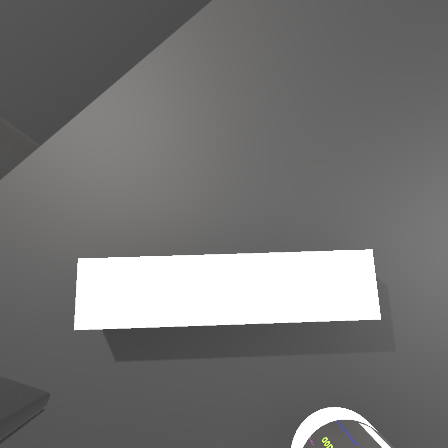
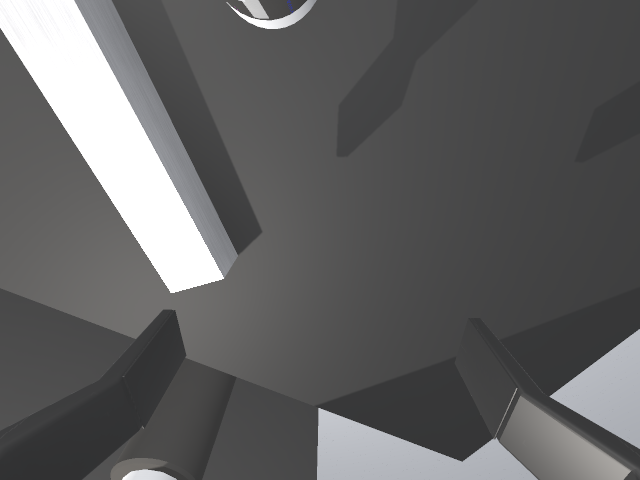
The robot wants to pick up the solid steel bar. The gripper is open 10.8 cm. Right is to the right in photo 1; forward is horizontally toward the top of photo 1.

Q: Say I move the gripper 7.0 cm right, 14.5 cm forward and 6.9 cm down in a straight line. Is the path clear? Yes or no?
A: No
